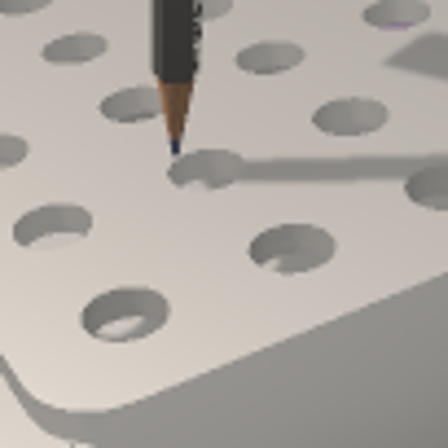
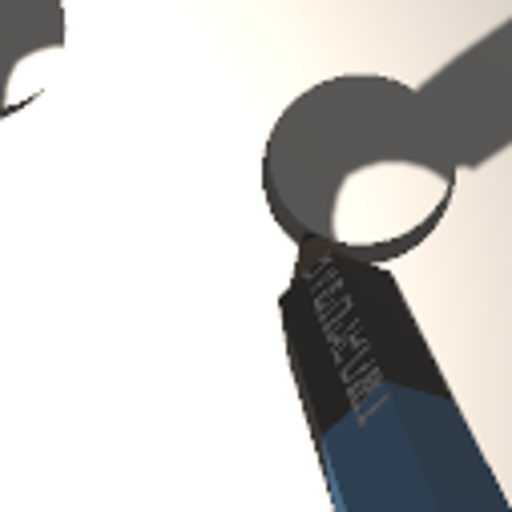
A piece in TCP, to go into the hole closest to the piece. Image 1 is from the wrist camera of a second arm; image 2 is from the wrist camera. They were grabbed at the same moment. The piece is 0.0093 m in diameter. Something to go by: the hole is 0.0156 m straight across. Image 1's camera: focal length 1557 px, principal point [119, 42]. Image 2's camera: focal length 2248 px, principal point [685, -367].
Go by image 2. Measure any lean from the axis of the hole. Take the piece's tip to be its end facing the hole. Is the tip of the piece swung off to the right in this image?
No.
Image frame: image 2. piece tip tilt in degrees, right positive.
-10
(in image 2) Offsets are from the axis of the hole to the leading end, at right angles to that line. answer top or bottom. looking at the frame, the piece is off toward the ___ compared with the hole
bottom
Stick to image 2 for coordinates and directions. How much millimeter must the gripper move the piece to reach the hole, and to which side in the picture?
3.8 mm to the right
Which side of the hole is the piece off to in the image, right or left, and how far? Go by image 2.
Left, 3.8 mm
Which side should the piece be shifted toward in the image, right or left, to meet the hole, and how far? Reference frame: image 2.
Right, 3.8 mm
